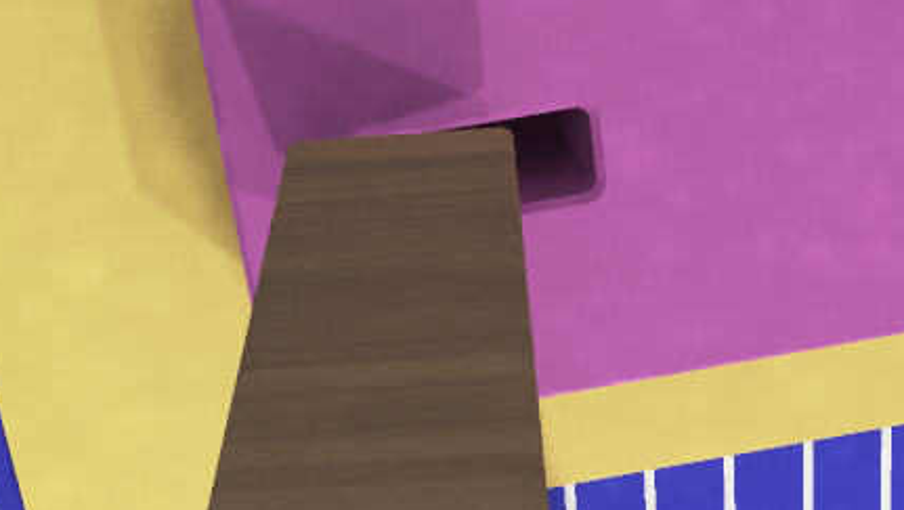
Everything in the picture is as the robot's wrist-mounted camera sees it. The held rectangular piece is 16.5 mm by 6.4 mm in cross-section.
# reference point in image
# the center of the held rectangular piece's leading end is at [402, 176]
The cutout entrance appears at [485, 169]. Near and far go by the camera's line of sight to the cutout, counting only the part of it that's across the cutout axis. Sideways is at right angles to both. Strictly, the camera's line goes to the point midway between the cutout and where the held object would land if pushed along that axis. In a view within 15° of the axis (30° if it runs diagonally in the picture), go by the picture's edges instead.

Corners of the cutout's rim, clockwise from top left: [369, 145], [589, 107], [599, 193], [383, 230]
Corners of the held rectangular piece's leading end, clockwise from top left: [285, 142], [512, 126], [517, 211], [294, 225]
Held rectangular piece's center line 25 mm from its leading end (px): [395, 305]
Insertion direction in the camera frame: [-0.12, -0.43, 0.89]
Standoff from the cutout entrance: 3.8 mm
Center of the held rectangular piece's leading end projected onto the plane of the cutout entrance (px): [397, 164]
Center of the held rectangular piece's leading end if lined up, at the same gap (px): [492, 181]

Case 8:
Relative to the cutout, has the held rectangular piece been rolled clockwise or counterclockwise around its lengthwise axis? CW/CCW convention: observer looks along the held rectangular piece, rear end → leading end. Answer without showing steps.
Clockwise

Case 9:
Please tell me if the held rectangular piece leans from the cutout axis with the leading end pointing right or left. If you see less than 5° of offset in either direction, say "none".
Right

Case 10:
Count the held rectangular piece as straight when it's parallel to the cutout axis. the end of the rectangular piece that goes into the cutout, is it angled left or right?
right

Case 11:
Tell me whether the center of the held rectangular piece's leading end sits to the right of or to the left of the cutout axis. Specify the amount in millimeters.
5.8 mm left

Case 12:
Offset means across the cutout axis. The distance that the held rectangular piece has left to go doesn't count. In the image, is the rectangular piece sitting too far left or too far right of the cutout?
Left

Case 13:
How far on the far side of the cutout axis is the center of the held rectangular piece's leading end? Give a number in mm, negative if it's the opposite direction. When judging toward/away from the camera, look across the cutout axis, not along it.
-3.3

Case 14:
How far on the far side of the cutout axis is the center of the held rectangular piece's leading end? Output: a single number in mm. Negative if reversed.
-3.3

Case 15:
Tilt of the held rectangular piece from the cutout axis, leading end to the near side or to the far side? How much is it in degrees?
1.0° to the near side

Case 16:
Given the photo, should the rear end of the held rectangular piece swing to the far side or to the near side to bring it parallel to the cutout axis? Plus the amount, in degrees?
1.0° to the near side
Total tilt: 7.7°
